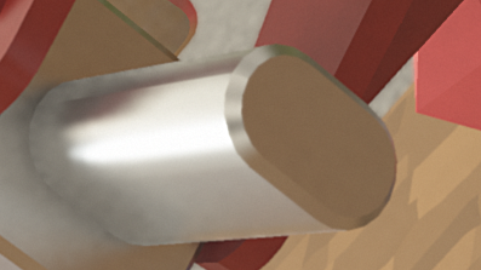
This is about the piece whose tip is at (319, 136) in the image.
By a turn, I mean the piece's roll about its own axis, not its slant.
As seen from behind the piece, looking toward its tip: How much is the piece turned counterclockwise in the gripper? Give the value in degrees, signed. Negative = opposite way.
+5
